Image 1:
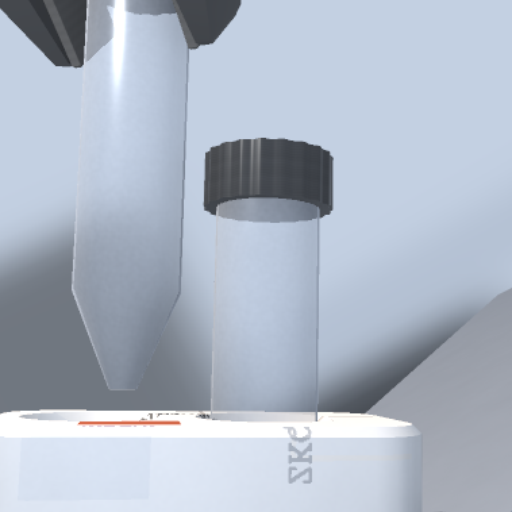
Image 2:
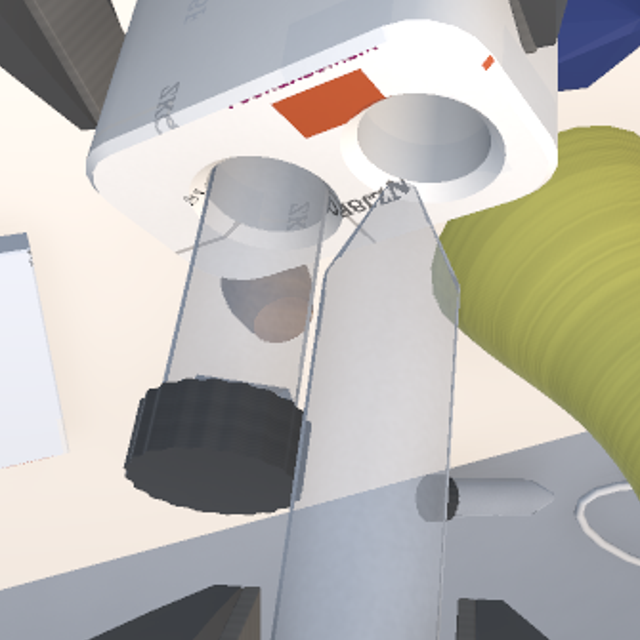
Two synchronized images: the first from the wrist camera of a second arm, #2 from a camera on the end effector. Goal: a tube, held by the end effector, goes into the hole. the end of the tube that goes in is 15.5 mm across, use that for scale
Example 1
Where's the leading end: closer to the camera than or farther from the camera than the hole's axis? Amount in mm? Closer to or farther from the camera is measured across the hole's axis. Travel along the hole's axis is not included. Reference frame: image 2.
3 mm farther
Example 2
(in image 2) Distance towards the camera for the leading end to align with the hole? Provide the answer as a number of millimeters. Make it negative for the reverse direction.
+3
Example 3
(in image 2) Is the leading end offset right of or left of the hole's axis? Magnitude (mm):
2 mm left
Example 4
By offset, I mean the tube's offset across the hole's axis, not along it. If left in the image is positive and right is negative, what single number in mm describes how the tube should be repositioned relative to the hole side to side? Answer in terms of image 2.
-2 mm
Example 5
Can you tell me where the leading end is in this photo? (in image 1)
(122, 389)
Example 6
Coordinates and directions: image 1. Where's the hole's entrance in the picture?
(94, 416)
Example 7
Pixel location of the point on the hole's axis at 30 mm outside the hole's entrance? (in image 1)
(104, 204)
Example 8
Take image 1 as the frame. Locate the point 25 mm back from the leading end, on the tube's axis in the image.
(130, 216)
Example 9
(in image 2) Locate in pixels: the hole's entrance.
(422, 152)
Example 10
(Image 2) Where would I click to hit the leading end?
(401, 191)
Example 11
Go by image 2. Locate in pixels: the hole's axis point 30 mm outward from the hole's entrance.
(403, 372)
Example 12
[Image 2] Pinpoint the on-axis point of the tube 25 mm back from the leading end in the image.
(382, 373)
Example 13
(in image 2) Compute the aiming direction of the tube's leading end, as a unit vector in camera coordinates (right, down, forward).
[0.05, -0.85, 0.53]
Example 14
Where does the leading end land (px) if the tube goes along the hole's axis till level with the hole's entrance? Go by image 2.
(403, 167)
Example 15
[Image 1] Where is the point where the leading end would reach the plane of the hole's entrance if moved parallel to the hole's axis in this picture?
(121, 415)
